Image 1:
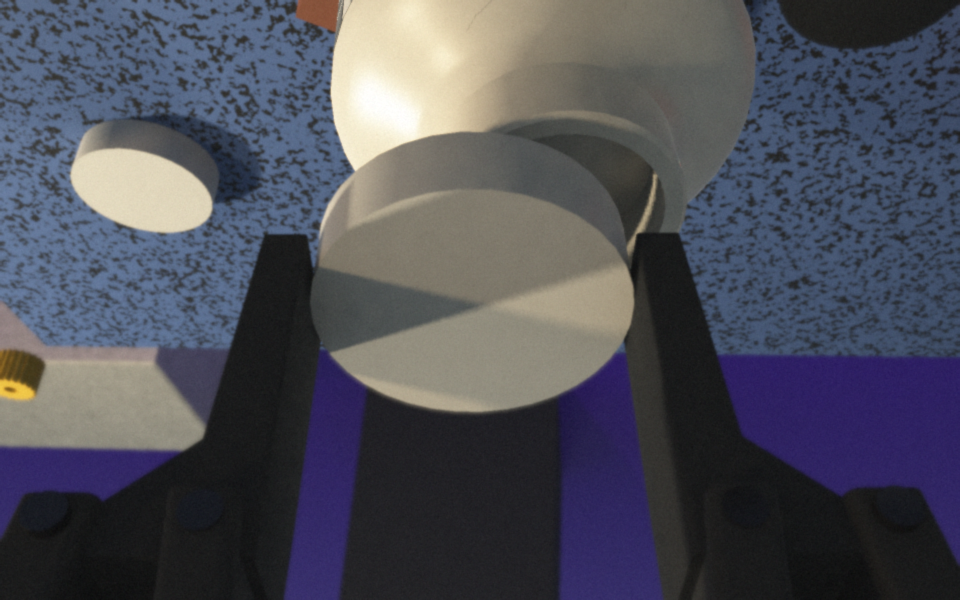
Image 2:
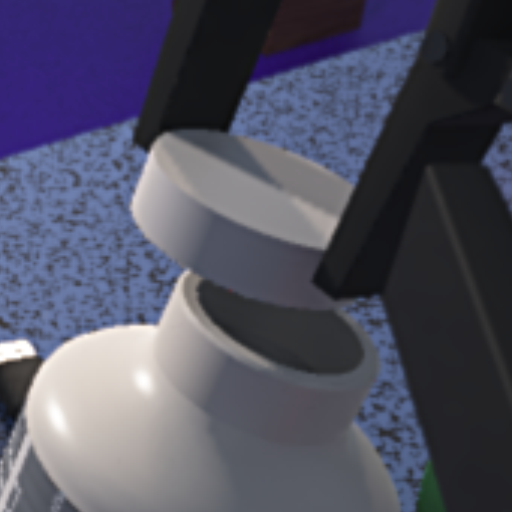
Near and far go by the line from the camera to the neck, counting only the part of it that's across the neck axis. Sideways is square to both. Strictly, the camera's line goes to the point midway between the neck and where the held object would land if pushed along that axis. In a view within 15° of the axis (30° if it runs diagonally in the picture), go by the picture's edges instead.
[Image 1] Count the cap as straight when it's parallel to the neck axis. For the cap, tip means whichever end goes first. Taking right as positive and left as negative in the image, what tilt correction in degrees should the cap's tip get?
-2.1°

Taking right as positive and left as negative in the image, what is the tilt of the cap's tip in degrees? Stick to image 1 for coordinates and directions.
2.1°

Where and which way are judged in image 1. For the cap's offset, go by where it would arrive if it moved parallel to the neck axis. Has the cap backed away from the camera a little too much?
No

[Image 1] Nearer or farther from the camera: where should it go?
farther

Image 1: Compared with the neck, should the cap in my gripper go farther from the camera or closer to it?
It should go farther from the camera.

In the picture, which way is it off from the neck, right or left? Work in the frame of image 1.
left

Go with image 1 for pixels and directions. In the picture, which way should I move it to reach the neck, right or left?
right

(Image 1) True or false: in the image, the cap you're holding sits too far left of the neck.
True
